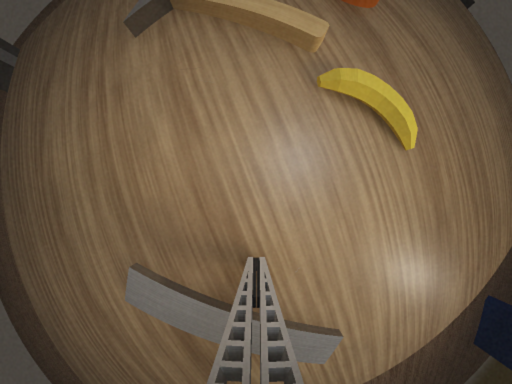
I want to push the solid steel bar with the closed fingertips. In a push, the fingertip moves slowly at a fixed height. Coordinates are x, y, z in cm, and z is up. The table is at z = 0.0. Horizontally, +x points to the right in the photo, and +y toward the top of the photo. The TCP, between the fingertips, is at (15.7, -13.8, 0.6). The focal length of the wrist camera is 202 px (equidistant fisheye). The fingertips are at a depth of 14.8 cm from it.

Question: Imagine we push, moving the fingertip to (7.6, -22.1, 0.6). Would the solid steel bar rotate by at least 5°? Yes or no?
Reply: Yes
